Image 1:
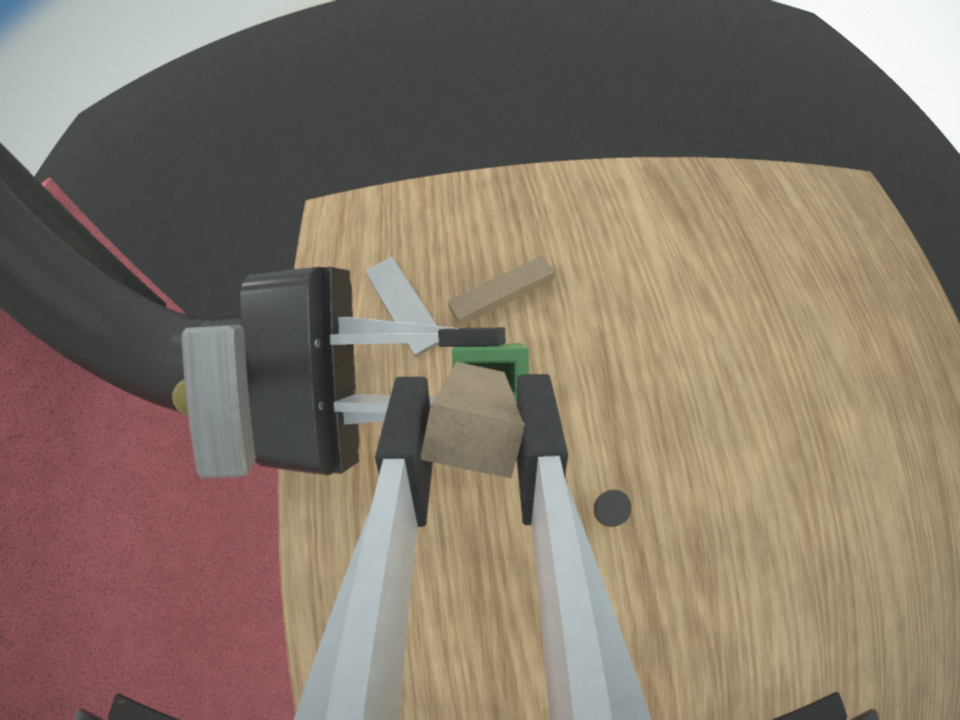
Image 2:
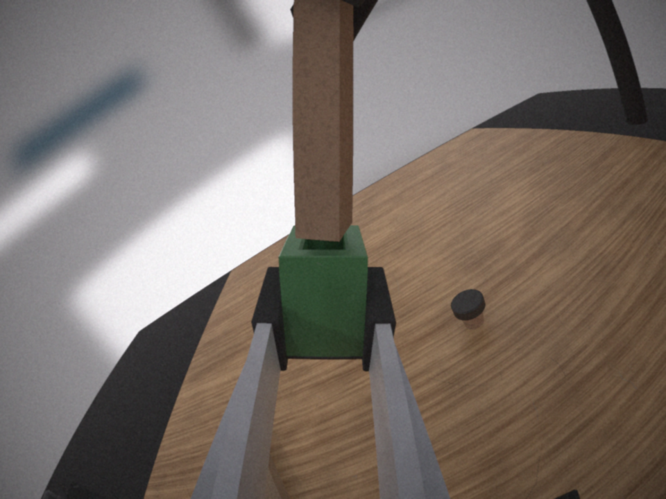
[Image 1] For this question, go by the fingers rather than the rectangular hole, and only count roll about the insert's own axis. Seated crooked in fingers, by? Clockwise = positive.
+13.6°

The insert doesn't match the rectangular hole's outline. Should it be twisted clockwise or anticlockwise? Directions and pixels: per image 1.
anticlockwise

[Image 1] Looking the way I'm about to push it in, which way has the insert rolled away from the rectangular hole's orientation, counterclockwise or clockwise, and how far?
Clockwise, 13.6°.

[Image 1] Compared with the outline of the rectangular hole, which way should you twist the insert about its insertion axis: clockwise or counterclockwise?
Twist it counterclockwise.

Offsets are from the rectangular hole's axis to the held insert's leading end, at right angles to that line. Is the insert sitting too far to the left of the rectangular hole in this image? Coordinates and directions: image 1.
Yes

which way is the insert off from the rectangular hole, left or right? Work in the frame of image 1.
left

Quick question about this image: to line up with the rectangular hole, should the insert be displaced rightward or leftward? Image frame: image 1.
It should be displaced rightward.

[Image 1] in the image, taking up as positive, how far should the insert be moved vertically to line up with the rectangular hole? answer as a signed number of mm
+0.9 mm

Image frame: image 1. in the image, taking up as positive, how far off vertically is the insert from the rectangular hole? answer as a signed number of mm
-0.9 mm

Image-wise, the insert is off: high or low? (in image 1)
Low
